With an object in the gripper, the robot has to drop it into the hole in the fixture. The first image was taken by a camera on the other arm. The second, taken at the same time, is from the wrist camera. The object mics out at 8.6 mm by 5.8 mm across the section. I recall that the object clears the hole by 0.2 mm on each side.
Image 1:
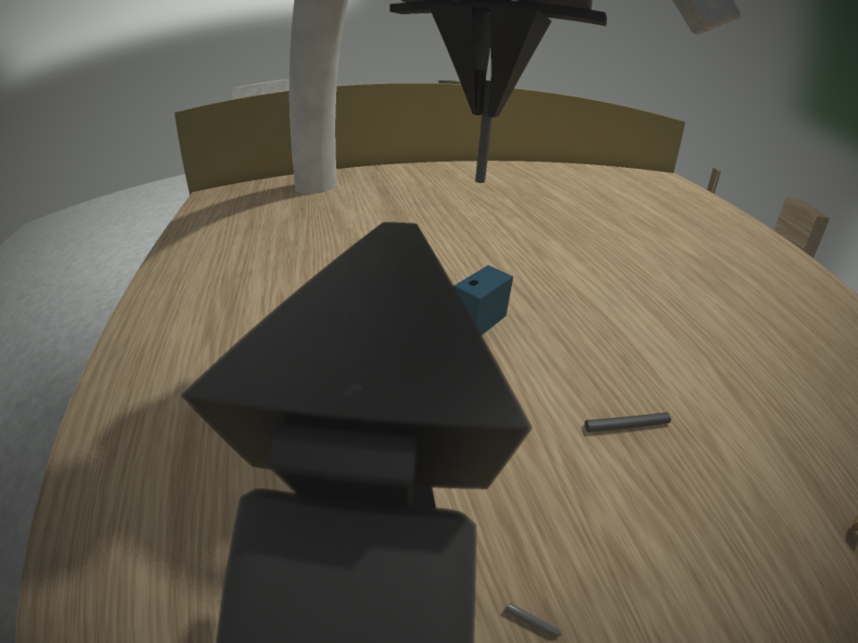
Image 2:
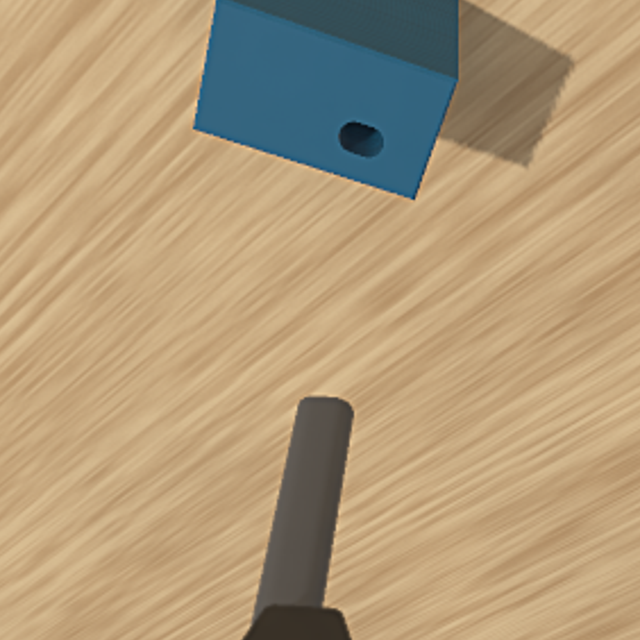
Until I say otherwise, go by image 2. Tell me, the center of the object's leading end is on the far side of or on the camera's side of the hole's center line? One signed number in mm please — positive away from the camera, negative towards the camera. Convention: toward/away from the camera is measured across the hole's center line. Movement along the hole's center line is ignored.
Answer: 3
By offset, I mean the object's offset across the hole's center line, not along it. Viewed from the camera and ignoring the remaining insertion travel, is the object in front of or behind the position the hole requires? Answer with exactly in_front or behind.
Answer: behind
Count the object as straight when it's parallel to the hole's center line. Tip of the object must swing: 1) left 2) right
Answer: 1
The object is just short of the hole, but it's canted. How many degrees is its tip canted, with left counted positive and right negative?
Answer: -3°
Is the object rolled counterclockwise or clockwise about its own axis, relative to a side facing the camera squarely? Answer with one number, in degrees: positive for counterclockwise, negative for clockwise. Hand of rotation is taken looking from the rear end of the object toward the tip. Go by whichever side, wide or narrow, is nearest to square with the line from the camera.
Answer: 8
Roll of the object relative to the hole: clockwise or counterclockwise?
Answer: Counterclockwise
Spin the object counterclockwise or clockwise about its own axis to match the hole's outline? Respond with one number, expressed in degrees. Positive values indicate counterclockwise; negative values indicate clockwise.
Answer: -15
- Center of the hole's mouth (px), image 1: (473, 282)
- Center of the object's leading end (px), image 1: (480, 181)
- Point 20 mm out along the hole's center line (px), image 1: (476, 259)
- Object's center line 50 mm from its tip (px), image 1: (487, 107)
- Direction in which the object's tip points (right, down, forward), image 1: [-0.05, 0.81, 0.59]
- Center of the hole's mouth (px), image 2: (361, 139)
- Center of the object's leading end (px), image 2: (325, 411)
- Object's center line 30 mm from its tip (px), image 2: (298, 555)
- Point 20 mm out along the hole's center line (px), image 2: (355, 193)
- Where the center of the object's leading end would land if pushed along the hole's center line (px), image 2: (355, 155)
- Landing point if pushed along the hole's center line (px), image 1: (470, 281)
